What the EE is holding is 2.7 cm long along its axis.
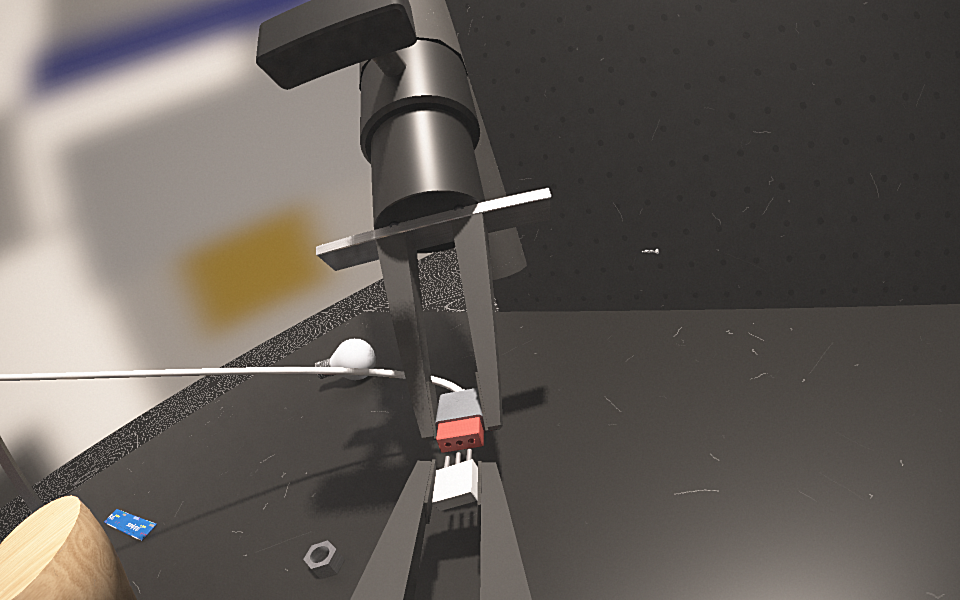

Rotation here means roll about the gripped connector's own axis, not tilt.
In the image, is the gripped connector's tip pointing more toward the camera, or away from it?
Away
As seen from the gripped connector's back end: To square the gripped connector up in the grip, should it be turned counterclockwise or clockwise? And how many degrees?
Clockwise, 26°
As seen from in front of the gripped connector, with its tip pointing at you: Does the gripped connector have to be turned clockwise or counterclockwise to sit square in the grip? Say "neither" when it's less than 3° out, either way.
Counterclockwise
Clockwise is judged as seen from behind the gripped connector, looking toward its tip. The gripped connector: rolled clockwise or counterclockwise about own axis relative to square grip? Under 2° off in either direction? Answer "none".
Counterclockwise
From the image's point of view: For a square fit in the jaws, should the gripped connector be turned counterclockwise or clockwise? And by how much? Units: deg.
Clockwise, 26°
